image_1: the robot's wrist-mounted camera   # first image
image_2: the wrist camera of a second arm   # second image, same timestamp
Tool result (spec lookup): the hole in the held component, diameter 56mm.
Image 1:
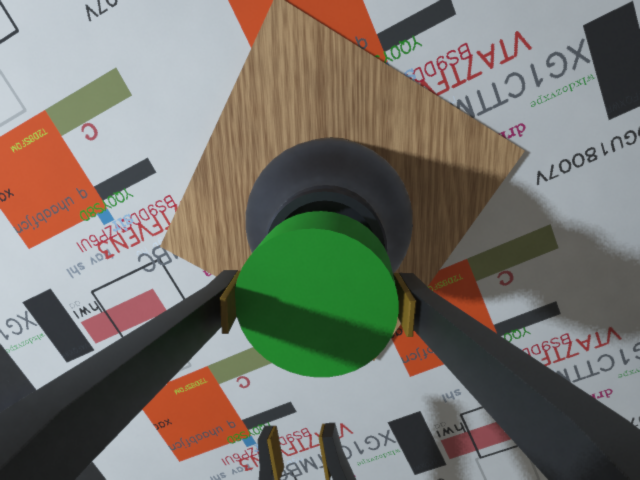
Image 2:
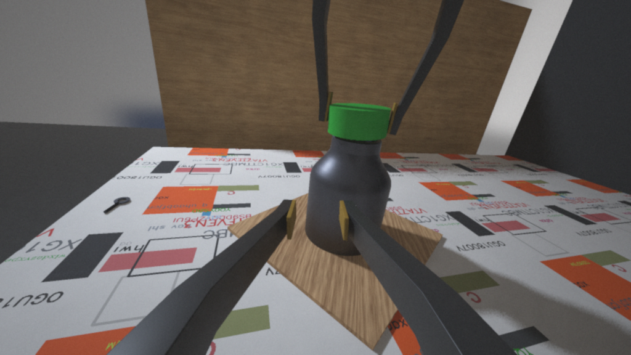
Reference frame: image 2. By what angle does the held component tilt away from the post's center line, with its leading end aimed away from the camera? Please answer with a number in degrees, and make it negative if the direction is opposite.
2

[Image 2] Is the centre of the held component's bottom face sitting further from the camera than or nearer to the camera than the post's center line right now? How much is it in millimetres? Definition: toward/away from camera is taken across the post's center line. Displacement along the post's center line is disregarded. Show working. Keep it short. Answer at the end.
Image 2: leading end at [356, 133], post at [357, 136]
Image 1: leading end at [321, 279], post at [325, 251]
Let g be the gap along the axis, d the offset away from image 2's camera, and s the offset to the right in image 2
s ≈ -1.1 mm
In image 2 it looks 3.7 mm out along the axis: 0.98 g + 0.2 d = 3.7
In image 1 it looks 12.2 mm out along the axis: 0.31 g - 0.95 d - 0.11 s = 12.2
Solving: g = 6.0 mm, d = -10.8 mm
Answer: Nearer, 10.8 mm

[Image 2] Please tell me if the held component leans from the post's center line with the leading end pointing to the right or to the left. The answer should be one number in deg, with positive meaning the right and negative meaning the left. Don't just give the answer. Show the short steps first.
Leading end at [356, 133]
20 mm back along its center line: [358, 113]
If it were straight, that would be at [360, 113]
The difference has a component of 1.1 px to the left
At about 1.0 px/mm, that's 1.1 / 1.0 = 1.1 mm
Its rear end leans asin(1.1 / 20) = 3° that way, so its leading end points to the right
Answer: 3
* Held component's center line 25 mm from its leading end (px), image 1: [315, 306]
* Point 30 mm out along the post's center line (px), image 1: [321, 276]
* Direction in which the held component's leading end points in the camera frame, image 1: [0.10, -0.30, 0.95]
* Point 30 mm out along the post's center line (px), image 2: [361, 108]
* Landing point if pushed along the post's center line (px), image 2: [355, 138]
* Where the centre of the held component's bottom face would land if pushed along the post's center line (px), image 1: [322, 274]

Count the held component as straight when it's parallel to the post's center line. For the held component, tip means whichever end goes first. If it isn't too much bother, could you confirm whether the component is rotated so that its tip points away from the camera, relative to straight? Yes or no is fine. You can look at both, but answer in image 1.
No

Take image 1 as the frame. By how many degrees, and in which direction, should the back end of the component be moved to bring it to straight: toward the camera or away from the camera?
2°, toward the camera
